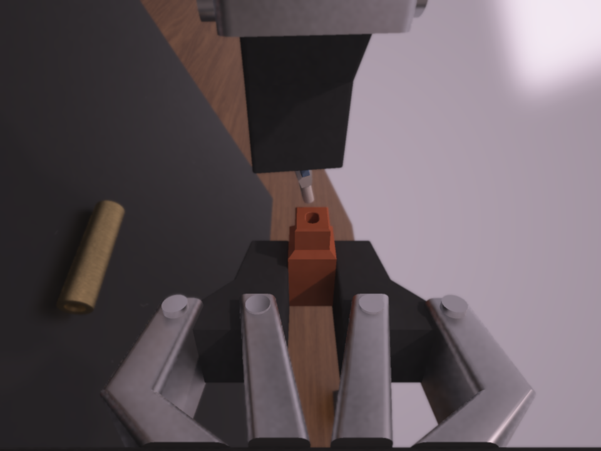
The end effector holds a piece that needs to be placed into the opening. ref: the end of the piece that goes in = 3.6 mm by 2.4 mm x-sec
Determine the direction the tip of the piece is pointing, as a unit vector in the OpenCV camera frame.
[0.19, 0.77, 0.61]
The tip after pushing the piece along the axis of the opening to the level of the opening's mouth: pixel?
(308, 205)
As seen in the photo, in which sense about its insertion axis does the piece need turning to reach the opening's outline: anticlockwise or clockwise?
clockwise
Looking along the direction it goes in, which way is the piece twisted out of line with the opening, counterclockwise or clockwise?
It's twisted 13.0° counterclockwise out of line.
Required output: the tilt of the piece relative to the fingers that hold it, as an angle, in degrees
11.1
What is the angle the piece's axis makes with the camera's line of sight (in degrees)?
56.6
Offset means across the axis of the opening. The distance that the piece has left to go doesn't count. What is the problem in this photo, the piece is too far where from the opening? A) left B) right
A
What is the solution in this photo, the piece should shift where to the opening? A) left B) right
B
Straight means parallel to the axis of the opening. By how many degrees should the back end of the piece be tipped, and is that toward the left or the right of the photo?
11.0°, toward the right.
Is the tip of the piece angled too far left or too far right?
Too far right
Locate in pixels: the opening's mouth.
(312, 217)
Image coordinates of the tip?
(308, 199)
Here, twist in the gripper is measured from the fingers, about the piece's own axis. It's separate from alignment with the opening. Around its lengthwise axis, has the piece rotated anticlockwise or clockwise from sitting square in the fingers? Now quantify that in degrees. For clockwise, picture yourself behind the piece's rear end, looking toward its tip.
5.0° anticlockwise
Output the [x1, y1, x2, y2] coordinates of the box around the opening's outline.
[305, 212, 318, 223]
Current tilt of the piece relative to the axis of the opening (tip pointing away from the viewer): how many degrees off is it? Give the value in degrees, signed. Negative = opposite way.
0.8
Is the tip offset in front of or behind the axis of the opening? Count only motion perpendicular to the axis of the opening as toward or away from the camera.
Behind
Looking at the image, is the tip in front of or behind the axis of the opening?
Behind
